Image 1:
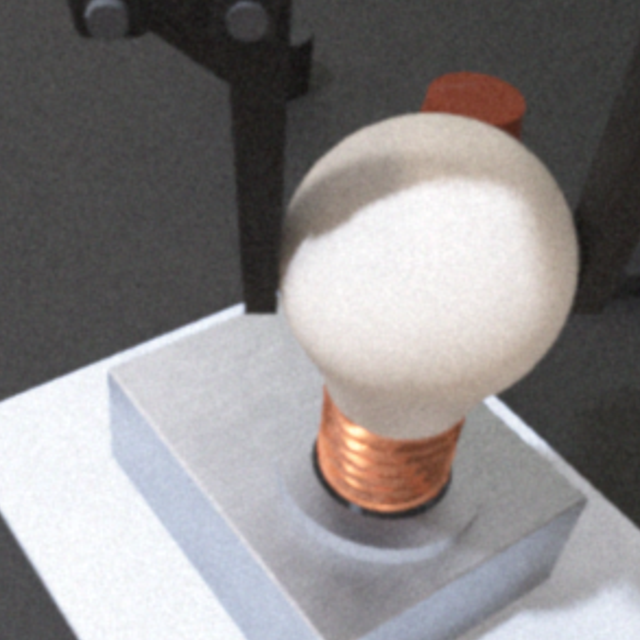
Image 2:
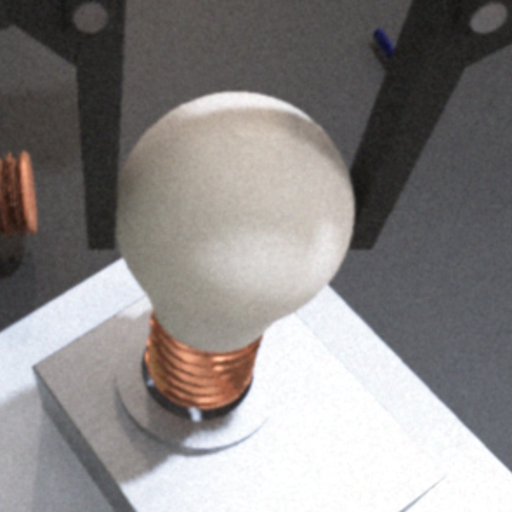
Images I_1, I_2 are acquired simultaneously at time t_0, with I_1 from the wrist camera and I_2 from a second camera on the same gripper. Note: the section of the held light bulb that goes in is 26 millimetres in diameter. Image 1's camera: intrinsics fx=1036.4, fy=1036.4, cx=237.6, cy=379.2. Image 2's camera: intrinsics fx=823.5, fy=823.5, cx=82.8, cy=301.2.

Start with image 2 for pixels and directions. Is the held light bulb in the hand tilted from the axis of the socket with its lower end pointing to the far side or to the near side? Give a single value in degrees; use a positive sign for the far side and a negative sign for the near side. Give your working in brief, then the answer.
Lower end at [198, 364]
50 mm back along its center line: [227, 227]
If it were straight, that would be at [215, 254]
The difference has a component of 29.9 px to the far side
At about 4.41 px/mm, that's 29.9 / 4.41 = 6.8 mm
Its back end leans asin(6.8 / 50) = 8° that way, so its lower end points to the near side
Final answer: -8

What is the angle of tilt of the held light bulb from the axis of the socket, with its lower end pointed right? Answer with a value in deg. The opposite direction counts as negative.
-2
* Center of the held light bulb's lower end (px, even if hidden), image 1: [382, 456]
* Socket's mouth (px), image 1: [381, 462]
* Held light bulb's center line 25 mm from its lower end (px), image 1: [399, 379]
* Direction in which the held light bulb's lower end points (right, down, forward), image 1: [0.00, 0.59, 0.81]
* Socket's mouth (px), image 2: [197, 367]
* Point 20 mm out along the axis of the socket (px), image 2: [203, 330]
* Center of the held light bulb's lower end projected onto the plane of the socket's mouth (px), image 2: [198, 367]
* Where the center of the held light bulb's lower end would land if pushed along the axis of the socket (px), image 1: [381, 462]

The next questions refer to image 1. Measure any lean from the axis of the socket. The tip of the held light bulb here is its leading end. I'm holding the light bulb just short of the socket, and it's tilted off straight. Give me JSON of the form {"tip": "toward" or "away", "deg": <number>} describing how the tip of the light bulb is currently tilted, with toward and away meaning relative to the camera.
{"tip": "away", "deg": 8}
